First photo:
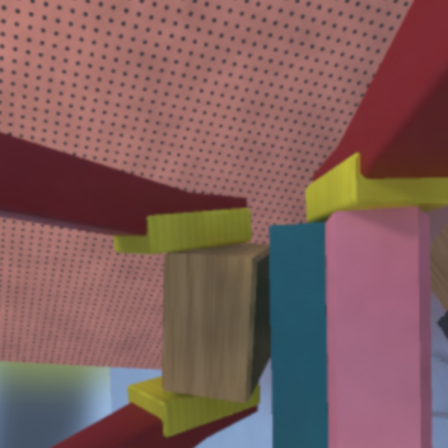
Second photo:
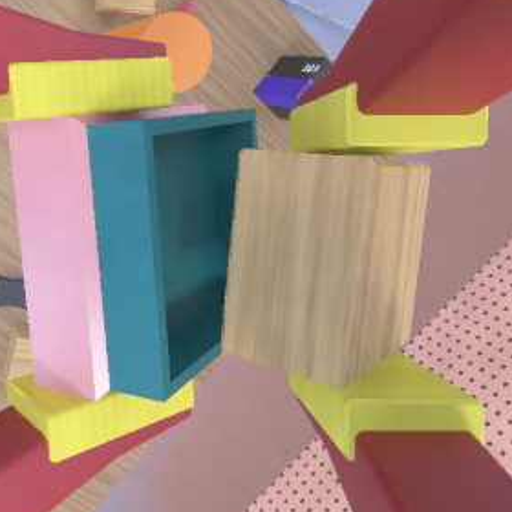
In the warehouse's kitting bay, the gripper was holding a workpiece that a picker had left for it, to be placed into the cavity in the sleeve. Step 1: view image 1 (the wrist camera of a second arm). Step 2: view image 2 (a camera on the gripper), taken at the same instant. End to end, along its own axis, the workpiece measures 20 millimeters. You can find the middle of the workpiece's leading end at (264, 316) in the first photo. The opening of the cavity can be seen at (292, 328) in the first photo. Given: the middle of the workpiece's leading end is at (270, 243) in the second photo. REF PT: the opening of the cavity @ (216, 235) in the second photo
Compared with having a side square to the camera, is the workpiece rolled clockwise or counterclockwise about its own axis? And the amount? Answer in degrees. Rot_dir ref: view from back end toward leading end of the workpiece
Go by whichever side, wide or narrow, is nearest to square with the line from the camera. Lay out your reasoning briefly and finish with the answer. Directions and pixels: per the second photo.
Across its leading end, its midline runs from (262, 326) to (279, 157)
Square to the camera, that would run from (256, 327) to (284, 158)
So it's rolled about 8° counterclockwise
Answer: Counterclockwise, 8°

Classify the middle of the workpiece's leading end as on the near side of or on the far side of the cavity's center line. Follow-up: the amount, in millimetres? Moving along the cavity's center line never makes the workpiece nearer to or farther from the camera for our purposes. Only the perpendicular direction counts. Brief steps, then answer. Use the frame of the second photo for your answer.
The second photo: leading end at (270, 243), cavity at (216, 235)
The first photo: leading end at (264, 316), cavity at (292, 328)
Let g be the gap along the axis, d the offset away from the second photo's camera, and s the offset downward in the second photo
s ≈ 0.7 mm
In the second photo it looks 9.4 mm out along the axis: 0.91 g + 0.43 d = 9.4
In the first photo it looks 6.3 mm out along the axis: 0.98 g - 0.17 d + 0.06 s = 6.3
Solving: g = 7.4 mm, d = 6.1 mm
Answer: Far side, 6.1 mm

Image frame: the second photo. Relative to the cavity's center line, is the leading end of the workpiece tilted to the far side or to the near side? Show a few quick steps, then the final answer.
If it were straight, the workpiece would be seen about 70° from end-on
It's seen about 66° from end-on
Its back end leans 70 - 66 = 4° to the near side, so its leading end points to the far side
Answer: Far side

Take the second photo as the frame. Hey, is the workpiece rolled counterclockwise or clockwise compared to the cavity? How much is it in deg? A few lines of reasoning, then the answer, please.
Across its leading end, its midline runs from (262, 326) to (279, 157)
Matched to the cavity, that would run from (267, 323) to (274, 158)
So it's rolled about 8° clockwise
Answer: Clockwise, 8°

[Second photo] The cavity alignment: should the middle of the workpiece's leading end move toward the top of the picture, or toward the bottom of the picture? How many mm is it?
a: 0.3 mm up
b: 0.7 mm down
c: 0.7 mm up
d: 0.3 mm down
c

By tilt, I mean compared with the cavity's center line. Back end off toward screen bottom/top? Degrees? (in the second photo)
Toward screen bottom, 6°

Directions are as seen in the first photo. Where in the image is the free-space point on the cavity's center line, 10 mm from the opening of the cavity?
(247, 327)

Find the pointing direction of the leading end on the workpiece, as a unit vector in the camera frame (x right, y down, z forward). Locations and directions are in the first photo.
[0.94, 0.08, -0.32]

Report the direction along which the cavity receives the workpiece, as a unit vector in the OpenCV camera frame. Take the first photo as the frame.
[0.91, -0.01, -0.40]

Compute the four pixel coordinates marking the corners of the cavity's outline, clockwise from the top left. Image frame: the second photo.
(152, 135), (252, 120), (261, 307), (170, 382)

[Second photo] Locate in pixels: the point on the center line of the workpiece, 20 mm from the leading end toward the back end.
(393, 264)

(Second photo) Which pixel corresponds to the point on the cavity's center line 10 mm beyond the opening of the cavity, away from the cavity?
(272, 238)

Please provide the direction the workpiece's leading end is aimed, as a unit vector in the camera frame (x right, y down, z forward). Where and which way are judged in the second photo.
[-0.77, -0.12, 0.63]

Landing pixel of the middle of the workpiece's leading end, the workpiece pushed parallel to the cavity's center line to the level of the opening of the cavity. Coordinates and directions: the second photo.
(230, 240)

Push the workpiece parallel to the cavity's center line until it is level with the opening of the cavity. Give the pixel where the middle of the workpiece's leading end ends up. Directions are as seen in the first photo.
(296, 316)
